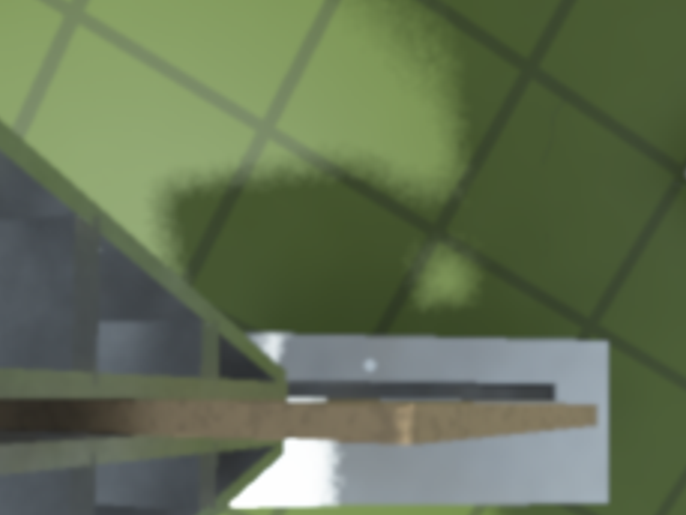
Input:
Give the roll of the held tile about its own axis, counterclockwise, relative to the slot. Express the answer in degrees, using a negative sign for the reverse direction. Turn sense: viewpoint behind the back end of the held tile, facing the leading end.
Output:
-1

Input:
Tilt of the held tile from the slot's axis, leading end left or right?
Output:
right

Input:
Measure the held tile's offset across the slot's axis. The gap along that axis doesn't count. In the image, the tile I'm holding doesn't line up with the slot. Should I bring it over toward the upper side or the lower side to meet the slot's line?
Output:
upper

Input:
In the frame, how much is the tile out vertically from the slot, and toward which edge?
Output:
4.1 mm, toward the bottom edge

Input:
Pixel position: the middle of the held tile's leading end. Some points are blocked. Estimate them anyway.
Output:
(366, 410)

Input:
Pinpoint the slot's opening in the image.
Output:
(370, 390)

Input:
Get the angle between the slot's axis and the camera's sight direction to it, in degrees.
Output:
11

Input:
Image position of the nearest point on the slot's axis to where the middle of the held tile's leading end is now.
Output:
(325, 380)

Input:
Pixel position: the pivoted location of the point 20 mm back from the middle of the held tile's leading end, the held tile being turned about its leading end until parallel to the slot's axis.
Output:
(330, 407)

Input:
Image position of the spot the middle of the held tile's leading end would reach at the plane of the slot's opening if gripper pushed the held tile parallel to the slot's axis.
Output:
(400, 412)

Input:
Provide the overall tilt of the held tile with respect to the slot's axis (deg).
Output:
23
